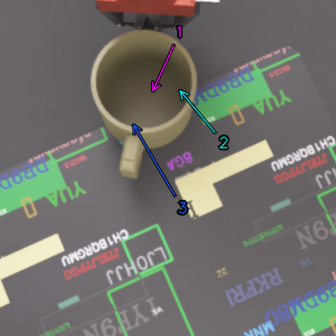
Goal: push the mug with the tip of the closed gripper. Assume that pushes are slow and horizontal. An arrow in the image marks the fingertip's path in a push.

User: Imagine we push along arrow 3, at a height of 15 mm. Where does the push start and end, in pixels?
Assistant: From (174, 195) to (133, 125)

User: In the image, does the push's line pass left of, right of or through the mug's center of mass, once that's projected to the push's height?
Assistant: Left of it

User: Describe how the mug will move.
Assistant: It slides, and turns clockwise by about 45° (seen from above).
